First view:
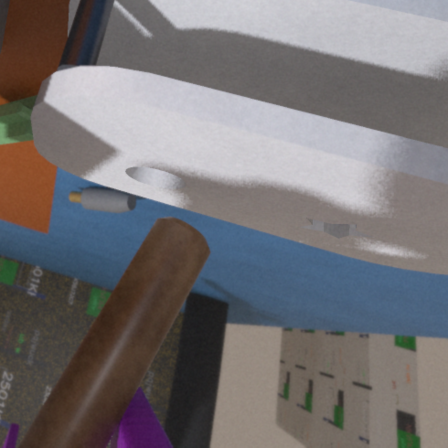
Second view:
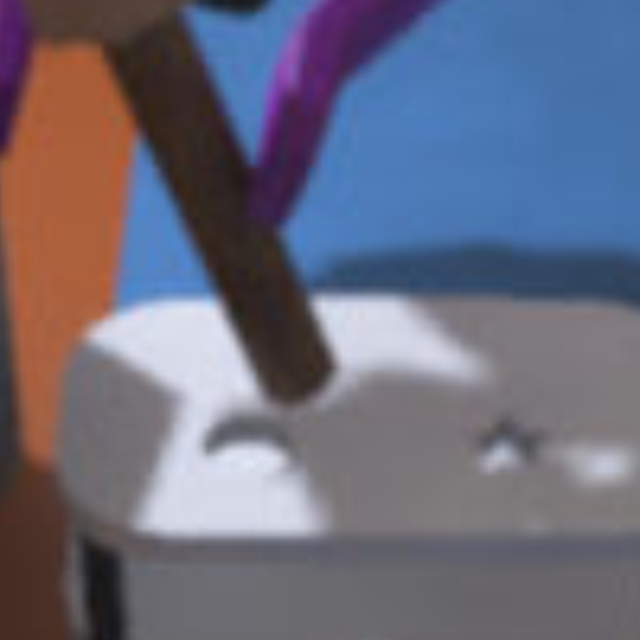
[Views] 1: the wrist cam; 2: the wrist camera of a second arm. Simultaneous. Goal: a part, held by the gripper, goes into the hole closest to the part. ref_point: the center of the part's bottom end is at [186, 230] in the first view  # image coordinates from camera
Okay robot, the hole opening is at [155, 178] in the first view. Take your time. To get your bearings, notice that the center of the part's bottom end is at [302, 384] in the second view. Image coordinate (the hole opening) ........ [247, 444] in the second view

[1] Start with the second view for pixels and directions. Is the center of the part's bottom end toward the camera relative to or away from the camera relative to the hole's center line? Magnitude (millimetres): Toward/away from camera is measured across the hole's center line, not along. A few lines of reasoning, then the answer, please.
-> The second view: tip at [302, 384], hole at [247, 444]
The first view: tip at [186, 230], hole at [155, 178]
Let g be the gap along the axis, d the offset away from the second view's camera, and s the offset to the right in the second view
s ≈ 6.3 mm
In the second view it looks 6.7 mm out along the axis: 0.76 g + 0.65 d - 0.01 s = 6.7
In the first view it looks 7.1 mm out along the axis: 0.96 g - 0.28 d + 0.04 s = 7.1
Solving: g = 7.6 mm, d = 1.5 mm
Answer: away, 1.5 mm
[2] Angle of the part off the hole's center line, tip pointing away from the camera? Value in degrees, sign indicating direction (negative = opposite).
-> -3
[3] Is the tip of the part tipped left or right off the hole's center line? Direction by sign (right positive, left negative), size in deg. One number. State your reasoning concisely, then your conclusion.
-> Tip at [302, 384]
50 mm back along its center line: [136, 19]
If it were straight, that would be at [303, 3]
The difference has a component of 167.2 px left
At about 9.86 px/mm, that's 167.2 / 9.86 = 17.0 mm
Its tail end leans asin(17.0 / 50) = 20° that way, so its tip points right
Answer: 20
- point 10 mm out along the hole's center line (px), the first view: [143, 234]
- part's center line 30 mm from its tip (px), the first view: [83, 409]
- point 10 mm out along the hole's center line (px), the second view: [246, 377]
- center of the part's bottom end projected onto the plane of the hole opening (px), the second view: [301, 435]
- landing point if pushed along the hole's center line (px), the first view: [193, 186]
